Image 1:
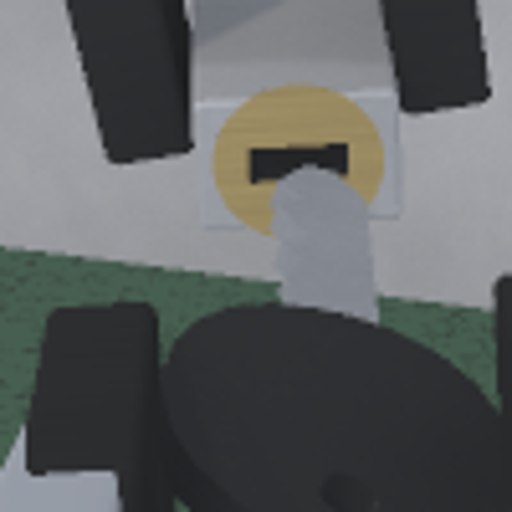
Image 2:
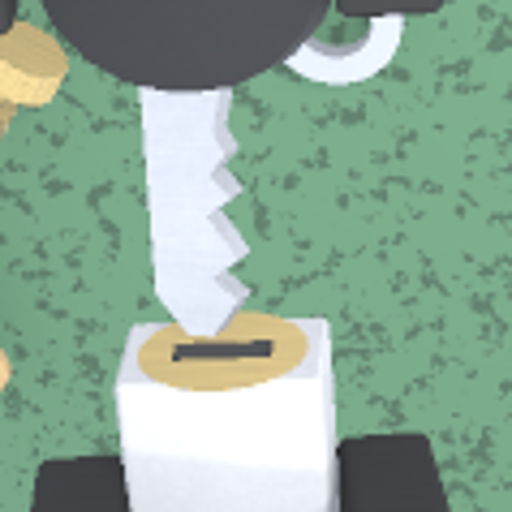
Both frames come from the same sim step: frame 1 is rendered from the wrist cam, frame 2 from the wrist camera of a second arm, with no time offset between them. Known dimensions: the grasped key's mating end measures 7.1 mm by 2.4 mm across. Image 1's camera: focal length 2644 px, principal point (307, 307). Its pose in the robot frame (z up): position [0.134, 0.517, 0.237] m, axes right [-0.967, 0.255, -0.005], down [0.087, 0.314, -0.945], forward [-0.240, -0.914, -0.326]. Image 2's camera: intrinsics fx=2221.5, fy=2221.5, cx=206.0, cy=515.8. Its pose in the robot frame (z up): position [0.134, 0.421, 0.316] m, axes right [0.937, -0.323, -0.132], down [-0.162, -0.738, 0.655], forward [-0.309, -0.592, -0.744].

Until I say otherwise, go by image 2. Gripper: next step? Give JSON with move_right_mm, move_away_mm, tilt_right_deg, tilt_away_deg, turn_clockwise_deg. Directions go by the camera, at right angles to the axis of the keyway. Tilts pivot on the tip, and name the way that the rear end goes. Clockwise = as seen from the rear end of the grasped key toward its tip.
{"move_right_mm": 1.0, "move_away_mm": -1.1, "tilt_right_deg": -2, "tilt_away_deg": -8, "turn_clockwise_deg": -20}
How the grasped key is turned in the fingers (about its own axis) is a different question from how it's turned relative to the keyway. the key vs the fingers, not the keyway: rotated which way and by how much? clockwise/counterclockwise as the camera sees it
clockwise, 21°
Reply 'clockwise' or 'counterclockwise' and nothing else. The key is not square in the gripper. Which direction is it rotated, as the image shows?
clockwise
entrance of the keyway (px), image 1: (298, 163)
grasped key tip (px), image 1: (315, 180)
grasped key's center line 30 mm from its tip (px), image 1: (334, 432)
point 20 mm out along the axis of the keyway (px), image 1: (308, 285)
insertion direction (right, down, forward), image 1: [-0.04, -0.47, 0.88]
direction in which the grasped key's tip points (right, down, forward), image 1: [-0.04, -0.60, 0.80]
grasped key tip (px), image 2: (207, 331)
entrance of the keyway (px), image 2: (222, 350)
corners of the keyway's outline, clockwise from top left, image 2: (175, 343), (274, 340), (271, 357), (171, 361)
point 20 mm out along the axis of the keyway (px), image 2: (199, 101)
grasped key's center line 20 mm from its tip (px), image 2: (188, 69)
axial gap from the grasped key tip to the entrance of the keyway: 1.2 mm
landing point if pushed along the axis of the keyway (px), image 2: (208, 345)
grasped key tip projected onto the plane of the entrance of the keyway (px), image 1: (314, 173)
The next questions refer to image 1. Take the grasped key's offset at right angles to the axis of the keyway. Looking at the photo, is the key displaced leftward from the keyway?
No
